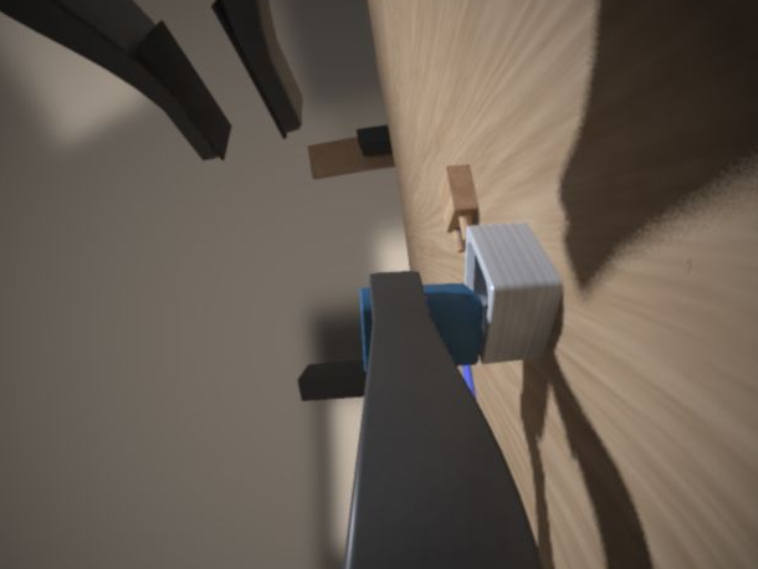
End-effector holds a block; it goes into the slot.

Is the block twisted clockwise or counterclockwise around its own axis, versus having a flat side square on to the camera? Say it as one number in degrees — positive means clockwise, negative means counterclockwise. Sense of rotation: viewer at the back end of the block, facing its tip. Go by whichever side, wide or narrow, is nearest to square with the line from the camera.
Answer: 21
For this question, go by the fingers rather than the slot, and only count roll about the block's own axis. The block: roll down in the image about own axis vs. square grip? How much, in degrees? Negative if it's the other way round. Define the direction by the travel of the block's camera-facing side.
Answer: -26
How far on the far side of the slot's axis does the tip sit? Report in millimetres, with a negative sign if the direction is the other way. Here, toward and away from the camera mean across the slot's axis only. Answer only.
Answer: 3.1
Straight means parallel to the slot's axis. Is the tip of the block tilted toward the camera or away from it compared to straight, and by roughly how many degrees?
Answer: Away from the camera, 7°
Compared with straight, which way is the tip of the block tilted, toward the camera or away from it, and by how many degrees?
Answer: Away from the camera, 7°
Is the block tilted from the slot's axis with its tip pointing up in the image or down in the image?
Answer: down
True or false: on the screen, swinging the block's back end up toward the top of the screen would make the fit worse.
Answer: True
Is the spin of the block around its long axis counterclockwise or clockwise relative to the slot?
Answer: counterclockwise
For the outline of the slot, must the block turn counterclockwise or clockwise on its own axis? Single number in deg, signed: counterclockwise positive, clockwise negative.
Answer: -26
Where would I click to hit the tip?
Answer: (470, 322)
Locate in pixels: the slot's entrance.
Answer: (475, 295)
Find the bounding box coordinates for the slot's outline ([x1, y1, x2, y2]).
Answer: [466, 243, 487, 347]
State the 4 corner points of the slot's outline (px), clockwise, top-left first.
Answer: (468, 243), (487, 292), (480, 347), (466, 297)
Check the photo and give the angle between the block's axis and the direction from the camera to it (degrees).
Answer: 73°
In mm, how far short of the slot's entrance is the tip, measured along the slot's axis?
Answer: 1.7 mm
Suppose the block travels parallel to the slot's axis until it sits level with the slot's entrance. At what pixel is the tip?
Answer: (476, 321)
